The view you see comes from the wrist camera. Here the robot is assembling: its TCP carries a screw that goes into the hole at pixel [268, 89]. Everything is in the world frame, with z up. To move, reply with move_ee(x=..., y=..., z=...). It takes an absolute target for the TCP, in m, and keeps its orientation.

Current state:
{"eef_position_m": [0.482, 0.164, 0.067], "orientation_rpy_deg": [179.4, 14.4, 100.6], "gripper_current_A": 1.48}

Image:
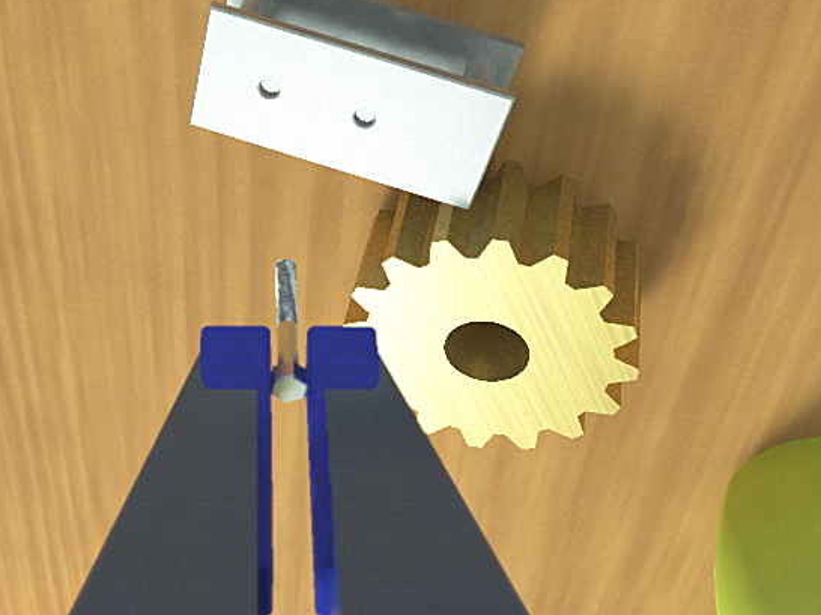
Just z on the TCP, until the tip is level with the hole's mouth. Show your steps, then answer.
Now at [0.482, 0.164, 0.067]
Move by [0.000, 0.000, -0.033]
x: 0.482 + 0.000 = 0.482
y: 0.164 + 0.000 = 0.164
z: 0.067 - 0.033 = 0.034
Final answer: move_ee(x=0.482, y=0.164, z=0.034)
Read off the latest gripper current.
1.48 A
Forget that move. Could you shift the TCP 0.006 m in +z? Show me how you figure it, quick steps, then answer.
Now at [0.482, 0.164, 0.067]
Move by [0.000, 0.000, 0.006]
x: 0.482 + 0.000 = 0.482
y: 0.164 + 0.000 = 0.164
z: 0.067 + 0.006 = 0.073
Final answer: move_ee(x=0.482, y=0.164, z=0.073)
